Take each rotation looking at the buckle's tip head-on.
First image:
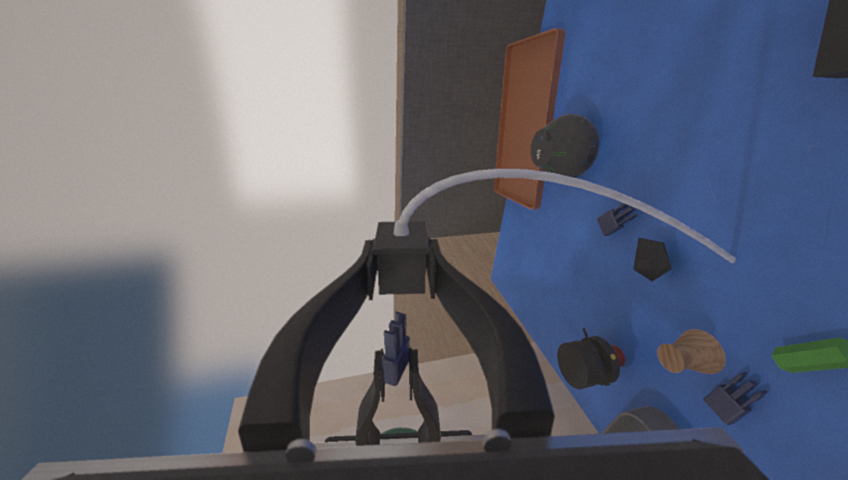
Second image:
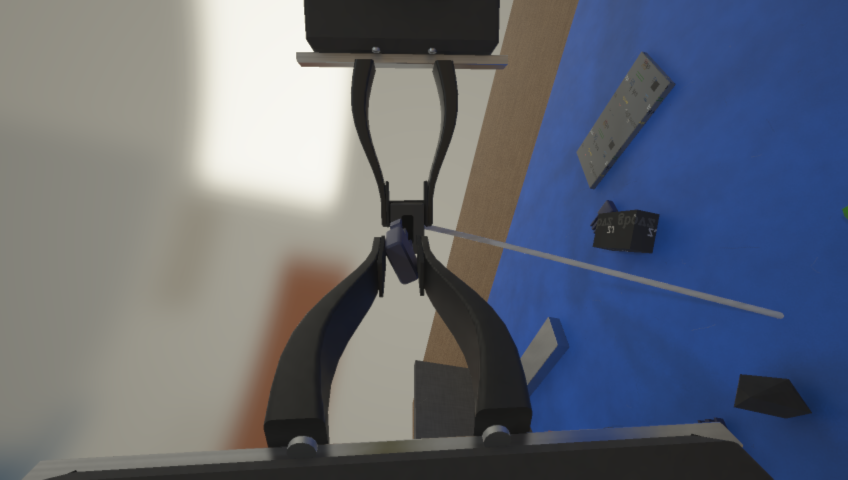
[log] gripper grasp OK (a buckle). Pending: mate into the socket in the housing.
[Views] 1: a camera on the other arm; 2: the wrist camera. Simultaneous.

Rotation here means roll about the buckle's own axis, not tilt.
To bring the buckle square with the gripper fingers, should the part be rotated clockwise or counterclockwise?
counterclockwise

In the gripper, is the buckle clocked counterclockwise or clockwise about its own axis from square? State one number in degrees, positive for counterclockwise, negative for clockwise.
-24
